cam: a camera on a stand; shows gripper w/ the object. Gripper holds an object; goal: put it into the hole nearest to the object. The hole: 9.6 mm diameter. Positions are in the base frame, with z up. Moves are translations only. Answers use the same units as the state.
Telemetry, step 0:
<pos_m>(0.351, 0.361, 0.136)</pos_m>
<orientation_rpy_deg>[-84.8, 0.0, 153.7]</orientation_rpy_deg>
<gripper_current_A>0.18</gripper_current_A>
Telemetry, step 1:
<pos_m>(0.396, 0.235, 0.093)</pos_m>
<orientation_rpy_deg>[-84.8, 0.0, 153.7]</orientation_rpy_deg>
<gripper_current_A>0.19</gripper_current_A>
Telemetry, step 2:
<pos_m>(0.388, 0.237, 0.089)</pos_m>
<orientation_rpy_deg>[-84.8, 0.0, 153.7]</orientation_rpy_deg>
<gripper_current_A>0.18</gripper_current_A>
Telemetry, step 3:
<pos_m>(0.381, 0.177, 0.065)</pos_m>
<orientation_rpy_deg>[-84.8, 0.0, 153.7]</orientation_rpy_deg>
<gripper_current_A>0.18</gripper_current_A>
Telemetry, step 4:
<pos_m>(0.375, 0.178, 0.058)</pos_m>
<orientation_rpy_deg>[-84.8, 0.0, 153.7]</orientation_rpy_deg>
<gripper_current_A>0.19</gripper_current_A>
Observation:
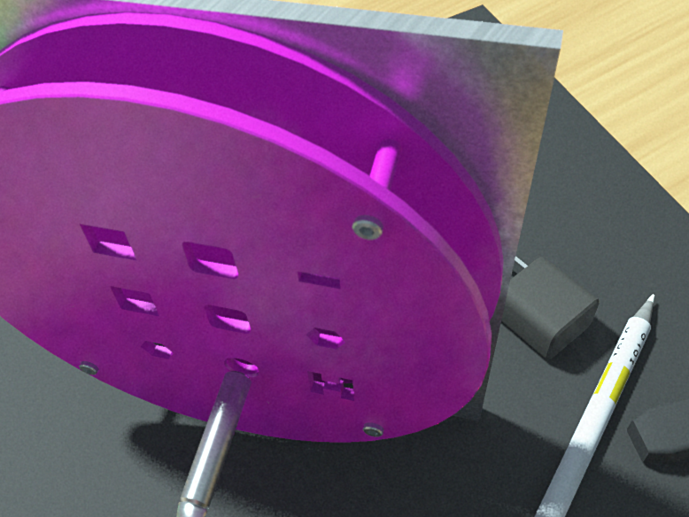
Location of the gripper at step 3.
(0.381, 0.177, 0.065)
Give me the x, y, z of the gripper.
(0.375, 0.178, 0.058)
